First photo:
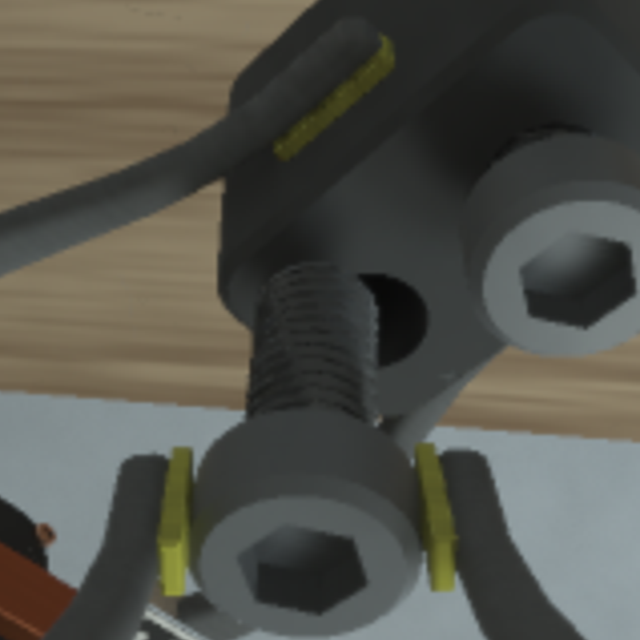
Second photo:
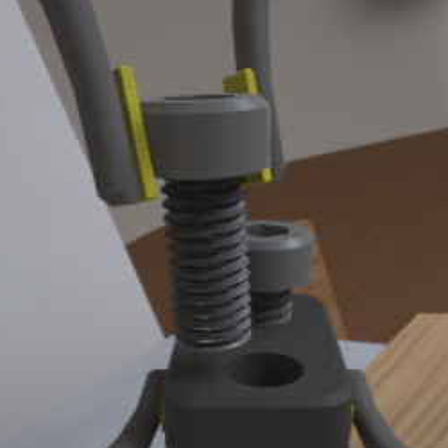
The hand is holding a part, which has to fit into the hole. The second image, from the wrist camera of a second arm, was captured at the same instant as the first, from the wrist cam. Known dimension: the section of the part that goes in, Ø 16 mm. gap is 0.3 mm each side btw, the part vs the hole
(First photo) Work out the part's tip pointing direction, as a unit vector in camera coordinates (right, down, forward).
[0.06, -0.63, 0.77]
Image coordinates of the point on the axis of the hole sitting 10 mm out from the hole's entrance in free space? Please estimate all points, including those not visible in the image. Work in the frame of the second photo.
[264, 324]
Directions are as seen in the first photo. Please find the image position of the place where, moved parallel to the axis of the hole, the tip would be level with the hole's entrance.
[314, 278]
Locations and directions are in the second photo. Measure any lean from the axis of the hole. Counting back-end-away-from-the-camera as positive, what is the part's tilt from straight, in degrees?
-1.9 degrees
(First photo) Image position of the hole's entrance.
[368, 322]
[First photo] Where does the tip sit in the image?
[315, 310]
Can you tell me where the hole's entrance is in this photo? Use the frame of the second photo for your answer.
[264, 368]
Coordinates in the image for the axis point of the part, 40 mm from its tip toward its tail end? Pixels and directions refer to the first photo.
[304, 533]
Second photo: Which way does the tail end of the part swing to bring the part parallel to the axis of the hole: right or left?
right
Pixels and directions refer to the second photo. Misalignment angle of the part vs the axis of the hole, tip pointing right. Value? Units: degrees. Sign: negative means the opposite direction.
+1.9
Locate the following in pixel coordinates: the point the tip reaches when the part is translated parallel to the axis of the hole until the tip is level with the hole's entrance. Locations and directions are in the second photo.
[213, 368]
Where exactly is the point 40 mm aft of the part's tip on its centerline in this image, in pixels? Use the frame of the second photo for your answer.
[199, 130]
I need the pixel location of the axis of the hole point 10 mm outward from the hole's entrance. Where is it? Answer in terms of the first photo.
[371, 368]
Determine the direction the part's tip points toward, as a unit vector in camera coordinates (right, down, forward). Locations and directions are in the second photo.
[0.03, 0.90, 0.43]
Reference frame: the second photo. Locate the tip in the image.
[213, 337]
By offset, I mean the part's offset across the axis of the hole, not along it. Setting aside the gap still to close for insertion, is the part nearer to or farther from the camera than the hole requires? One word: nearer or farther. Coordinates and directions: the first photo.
nearer
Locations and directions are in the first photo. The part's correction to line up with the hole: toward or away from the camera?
Away
